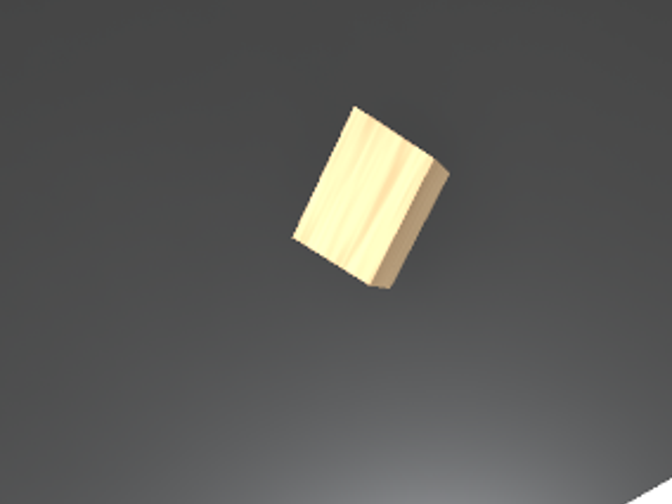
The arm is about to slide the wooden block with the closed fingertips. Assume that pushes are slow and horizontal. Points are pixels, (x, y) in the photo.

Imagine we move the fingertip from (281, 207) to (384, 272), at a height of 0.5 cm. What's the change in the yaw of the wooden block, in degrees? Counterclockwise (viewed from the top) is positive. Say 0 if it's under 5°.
61
